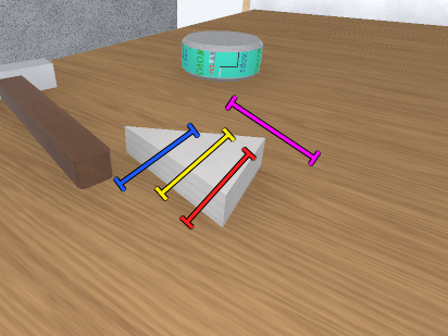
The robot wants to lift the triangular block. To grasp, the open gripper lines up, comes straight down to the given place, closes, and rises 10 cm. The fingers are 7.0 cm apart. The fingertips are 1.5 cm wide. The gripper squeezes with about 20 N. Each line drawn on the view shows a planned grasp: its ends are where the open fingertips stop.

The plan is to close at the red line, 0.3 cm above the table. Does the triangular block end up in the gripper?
Yes
